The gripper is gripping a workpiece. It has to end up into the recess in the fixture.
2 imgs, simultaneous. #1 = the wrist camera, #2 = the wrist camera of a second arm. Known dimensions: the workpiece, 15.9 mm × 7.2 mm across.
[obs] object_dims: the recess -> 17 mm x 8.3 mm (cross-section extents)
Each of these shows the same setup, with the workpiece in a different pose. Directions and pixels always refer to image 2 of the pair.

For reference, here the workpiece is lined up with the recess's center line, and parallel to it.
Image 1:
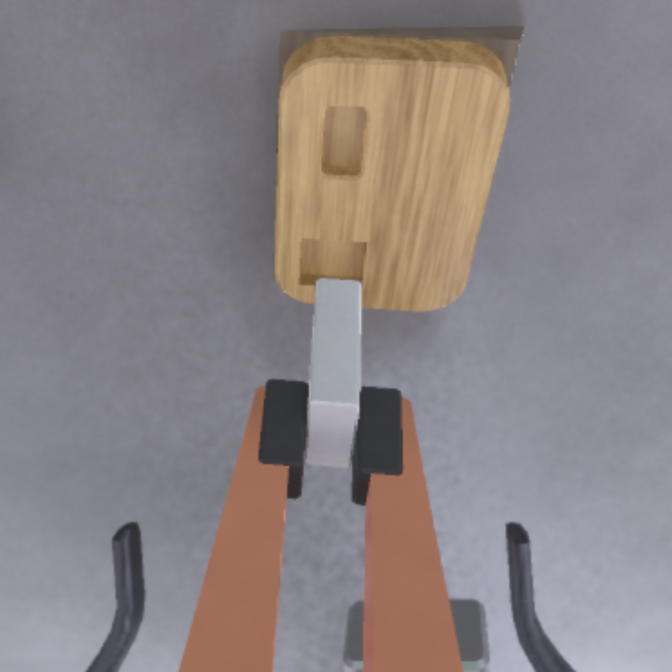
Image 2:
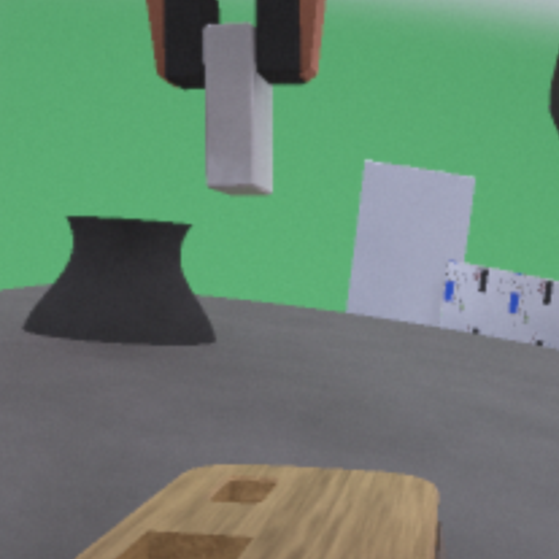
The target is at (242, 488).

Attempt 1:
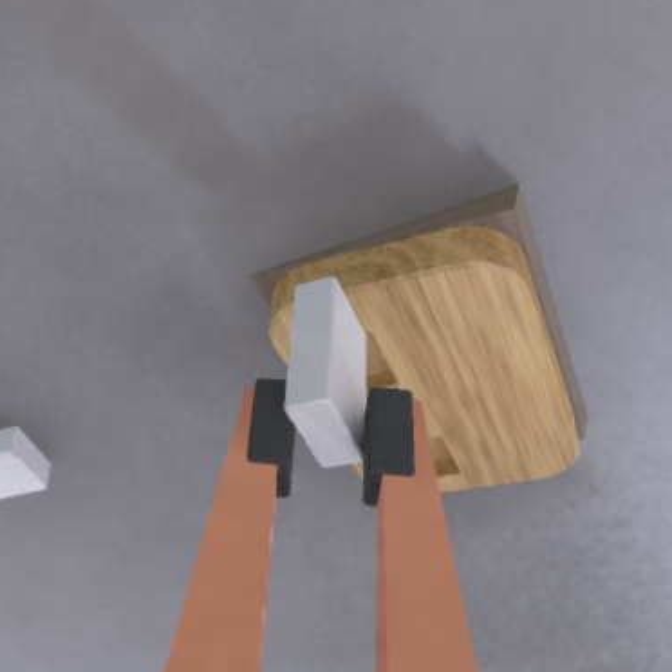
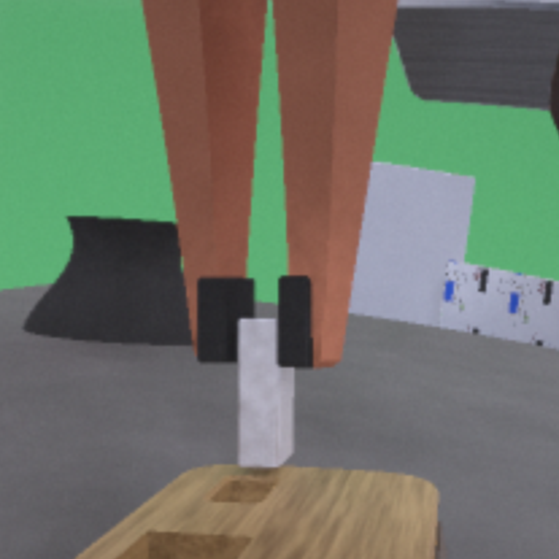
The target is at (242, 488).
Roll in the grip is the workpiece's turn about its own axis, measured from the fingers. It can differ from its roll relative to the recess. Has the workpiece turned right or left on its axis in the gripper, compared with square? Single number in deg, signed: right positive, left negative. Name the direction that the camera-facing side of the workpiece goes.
+24

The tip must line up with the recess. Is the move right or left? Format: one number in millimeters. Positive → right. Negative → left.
-3.9

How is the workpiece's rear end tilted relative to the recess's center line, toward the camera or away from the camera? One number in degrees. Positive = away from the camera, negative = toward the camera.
+2

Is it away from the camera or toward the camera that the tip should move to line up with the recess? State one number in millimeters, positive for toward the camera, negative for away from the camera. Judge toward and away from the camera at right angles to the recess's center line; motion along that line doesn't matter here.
+16.1

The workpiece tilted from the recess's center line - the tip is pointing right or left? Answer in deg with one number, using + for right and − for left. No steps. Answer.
-1

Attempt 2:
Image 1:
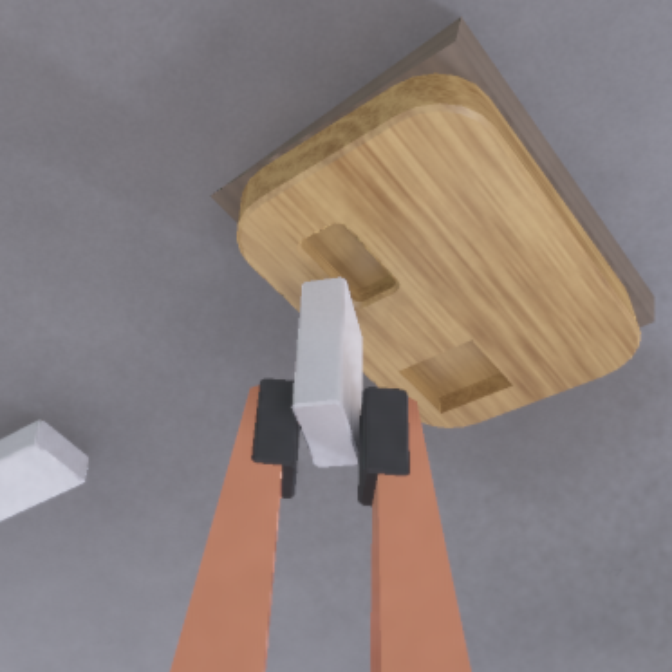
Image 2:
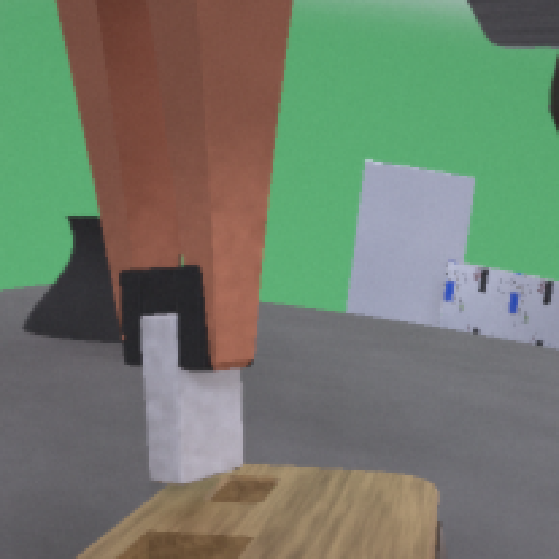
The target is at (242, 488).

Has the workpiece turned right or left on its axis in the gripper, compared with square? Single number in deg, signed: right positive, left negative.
+16

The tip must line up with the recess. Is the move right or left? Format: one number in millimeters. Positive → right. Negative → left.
+7.1

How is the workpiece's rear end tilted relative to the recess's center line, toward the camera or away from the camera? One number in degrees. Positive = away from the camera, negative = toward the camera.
0

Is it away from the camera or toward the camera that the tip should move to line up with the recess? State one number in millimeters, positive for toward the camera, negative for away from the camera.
-2.8

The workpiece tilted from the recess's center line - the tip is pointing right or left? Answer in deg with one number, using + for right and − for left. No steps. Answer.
+2

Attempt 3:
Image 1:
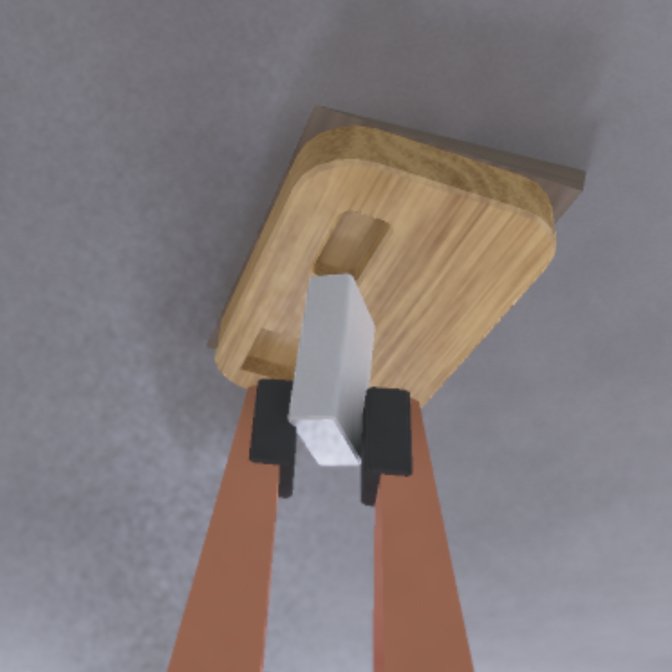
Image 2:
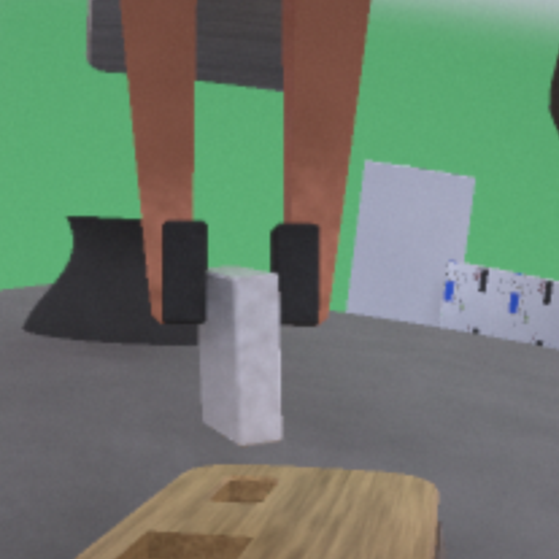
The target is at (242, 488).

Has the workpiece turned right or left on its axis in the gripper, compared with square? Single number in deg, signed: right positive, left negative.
+20

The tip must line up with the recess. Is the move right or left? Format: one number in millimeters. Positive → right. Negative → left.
+0.3

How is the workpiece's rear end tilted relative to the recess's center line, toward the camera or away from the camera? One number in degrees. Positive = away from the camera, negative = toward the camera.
-6

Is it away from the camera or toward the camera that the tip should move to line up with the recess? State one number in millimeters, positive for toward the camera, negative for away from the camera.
-1.8

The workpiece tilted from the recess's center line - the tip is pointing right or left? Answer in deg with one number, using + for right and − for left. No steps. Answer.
+2
